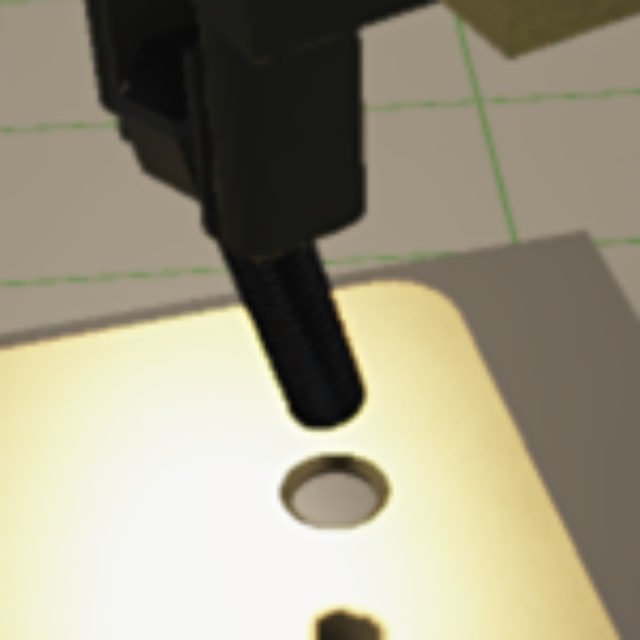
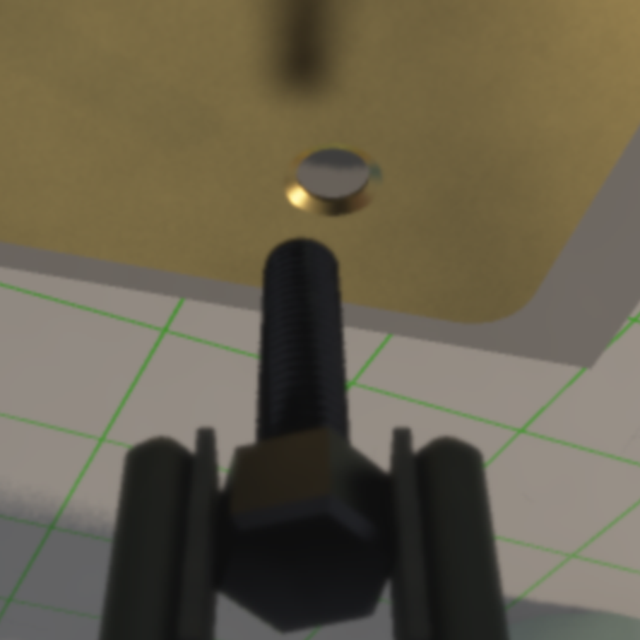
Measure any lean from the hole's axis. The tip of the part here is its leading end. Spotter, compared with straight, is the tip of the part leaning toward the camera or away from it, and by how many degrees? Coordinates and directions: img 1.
Away from the camera, 7°

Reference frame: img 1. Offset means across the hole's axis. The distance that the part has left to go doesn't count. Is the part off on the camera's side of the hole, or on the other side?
the camera's side

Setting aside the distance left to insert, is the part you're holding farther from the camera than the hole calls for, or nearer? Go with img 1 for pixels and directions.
Nearer

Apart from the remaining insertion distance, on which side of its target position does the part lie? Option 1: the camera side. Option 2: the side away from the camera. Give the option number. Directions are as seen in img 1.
1

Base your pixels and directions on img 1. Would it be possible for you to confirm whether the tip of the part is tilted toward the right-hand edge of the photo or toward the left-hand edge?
It is tilted toward the right-hand edge.

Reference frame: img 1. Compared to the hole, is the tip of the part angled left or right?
Right.

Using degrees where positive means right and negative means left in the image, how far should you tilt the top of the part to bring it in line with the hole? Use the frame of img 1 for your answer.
13°
